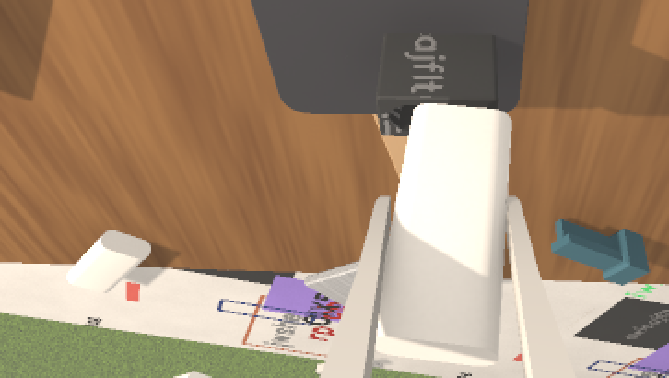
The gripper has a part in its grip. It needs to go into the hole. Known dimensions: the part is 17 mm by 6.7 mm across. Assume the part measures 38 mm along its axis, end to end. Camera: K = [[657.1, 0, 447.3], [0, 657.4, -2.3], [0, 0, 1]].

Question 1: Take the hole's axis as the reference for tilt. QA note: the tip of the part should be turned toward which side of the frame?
Left

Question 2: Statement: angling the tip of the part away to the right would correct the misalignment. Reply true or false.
false

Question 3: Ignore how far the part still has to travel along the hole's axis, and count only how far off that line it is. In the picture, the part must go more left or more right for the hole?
More left

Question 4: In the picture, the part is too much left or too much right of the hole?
Too much right

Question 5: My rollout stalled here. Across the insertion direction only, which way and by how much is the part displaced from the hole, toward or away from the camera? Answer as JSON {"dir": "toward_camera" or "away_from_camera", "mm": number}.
{"dir": "toward_camera", "mm": 10.7}
